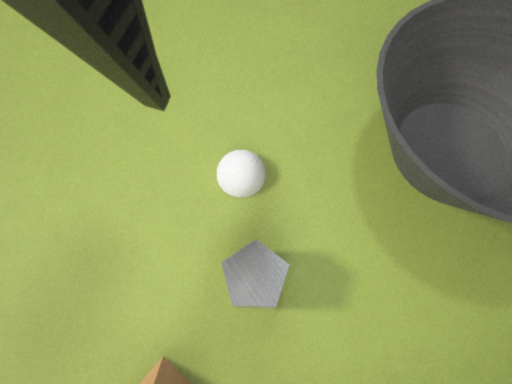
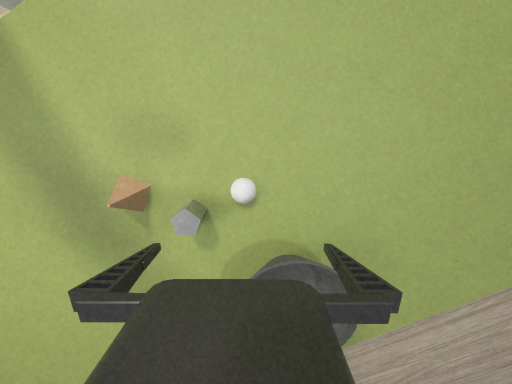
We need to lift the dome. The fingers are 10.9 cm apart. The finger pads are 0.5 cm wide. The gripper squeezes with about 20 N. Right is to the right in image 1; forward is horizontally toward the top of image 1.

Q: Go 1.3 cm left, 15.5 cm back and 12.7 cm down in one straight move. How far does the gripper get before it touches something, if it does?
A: About 17.1 cm
